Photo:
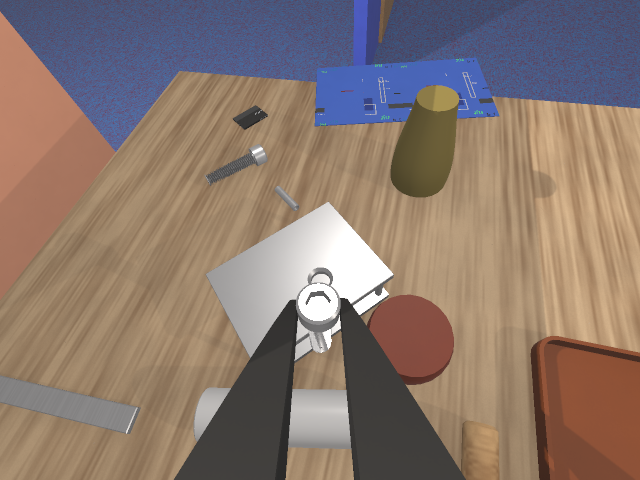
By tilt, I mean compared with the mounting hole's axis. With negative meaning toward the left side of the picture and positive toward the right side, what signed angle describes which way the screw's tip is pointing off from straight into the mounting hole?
-4°
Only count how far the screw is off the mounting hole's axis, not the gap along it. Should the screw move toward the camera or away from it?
away
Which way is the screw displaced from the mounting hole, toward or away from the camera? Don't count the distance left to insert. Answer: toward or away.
toward
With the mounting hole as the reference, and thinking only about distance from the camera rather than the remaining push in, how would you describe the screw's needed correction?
Further from the camera
